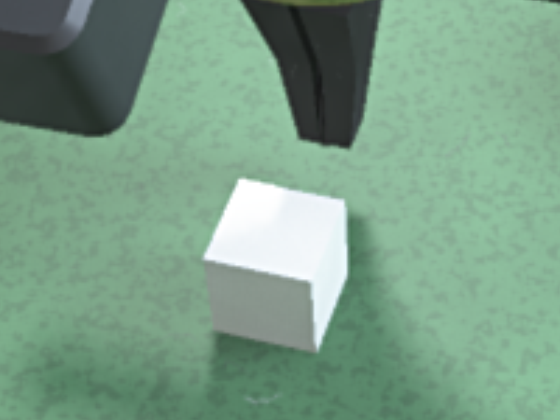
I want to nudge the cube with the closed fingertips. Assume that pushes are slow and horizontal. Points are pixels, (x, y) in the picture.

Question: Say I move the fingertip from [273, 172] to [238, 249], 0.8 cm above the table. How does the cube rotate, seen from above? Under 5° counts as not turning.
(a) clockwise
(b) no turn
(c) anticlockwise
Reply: c

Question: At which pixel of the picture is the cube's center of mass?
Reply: [278, 266]

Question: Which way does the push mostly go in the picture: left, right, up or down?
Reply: down
